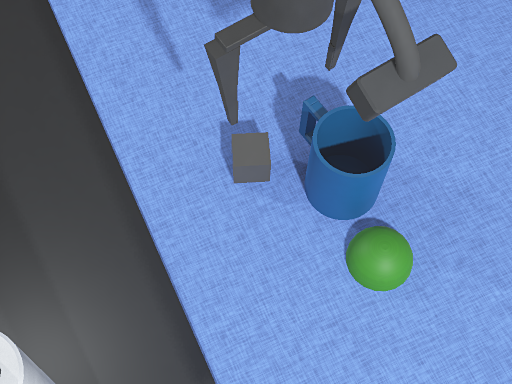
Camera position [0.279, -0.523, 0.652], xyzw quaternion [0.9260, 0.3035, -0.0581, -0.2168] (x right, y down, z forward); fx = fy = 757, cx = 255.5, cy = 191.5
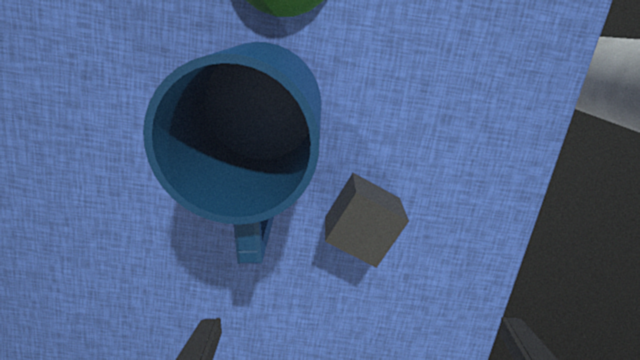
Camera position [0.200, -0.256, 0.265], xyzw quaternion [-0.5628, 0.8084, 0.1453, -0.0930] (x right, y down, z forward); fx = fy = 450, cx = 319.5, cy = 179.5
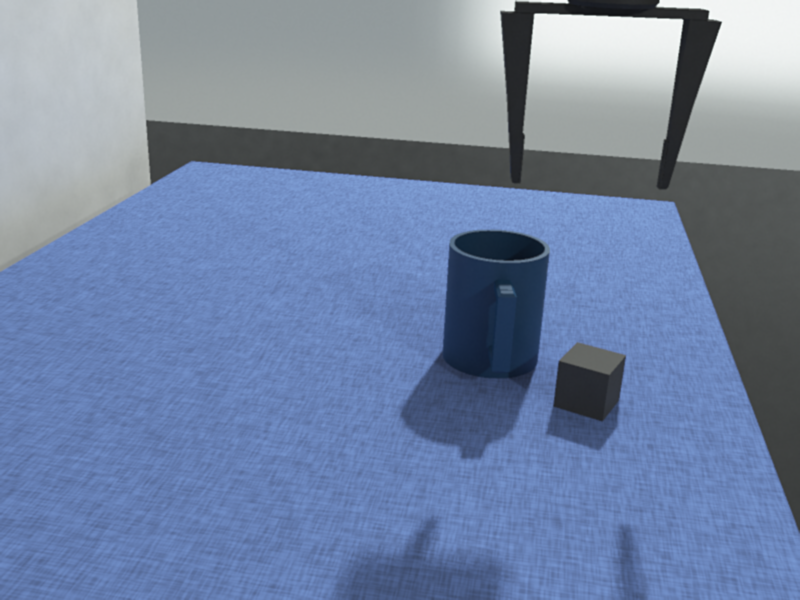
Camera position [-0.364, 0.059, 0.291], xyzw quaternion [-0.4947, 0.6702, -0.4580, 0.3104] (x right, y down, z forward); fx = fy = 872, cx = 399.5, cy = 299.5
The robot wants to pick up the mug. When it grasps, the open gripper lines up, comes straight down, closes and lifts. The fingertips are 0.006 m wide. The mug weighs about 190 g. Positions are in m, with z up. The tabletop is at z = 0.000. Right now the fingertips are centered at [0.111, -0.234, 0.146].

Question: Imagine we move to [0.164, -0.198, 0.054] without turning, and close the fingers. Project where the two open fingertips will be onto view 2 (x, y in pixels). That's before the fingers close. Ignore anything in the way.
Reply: [150, 138] and [332, 136]

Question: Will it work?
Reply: Yes

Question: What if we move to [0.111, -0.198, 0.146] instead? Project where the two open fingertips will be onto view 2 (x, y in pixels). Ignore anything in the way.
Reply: [121, 355] and [389, 355]
